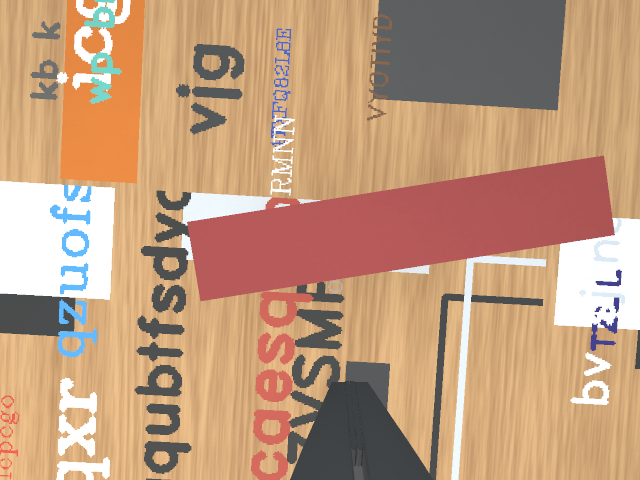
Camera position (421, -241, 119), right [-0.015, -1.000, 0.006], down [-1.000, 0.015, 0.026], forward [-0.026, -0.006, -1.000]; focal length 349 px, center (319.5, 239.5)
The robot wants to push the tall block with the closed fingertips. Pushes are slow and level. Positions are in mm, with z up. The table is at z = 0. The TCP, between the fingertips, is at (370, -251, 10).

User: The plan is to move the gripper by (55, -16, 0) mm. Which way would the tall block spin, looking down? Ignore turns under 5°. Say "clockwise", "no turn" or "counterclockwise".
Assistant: counterclockwise
